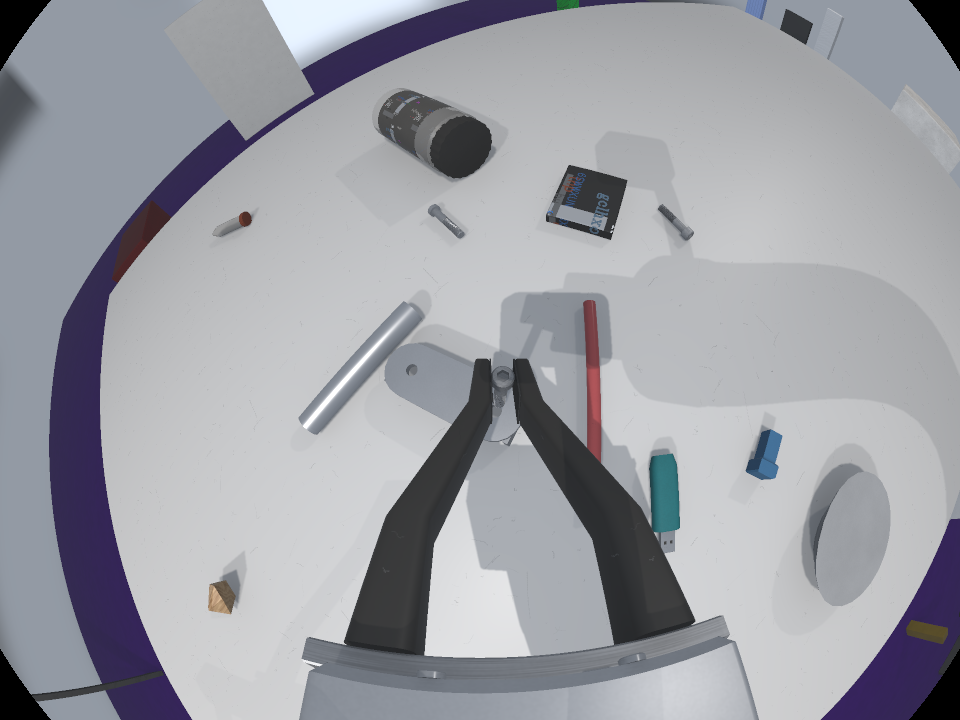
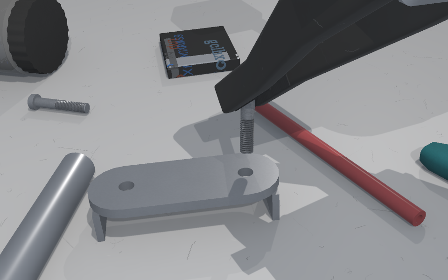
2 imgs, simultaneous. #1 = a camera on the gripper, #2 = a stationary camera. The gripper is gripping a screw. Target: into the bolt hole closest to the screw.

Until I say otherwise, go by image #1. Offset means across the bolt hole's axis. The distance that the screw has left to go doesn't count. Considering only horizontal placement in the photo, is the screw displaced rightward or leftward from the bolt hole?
It's displaced rightward.
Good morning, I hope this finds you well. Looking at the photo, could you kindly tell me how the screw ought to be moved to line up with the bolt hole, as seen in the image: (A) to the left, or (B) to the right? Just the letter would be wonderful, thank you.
A
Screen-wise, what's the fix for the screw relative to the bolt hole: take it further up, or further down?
Take it further down on the screen.
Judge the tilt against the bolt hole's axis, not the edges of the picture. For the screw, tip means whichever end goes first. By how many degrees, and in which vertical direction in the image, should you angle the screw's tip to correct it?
7° up
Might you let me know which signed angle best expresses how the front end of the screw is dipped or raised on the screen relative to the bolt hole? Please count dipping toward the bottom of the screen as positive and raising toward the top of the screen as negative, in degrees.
+7°
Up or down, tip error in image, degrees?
Down 7°
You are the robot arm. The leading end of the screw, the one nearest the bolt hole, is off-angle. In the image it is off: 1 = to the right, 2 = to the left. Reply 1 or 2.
2
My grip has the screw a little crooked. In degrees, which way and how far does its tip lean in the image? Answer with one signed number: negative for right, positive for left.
9°
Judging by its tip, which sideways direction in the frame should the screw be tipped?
Right
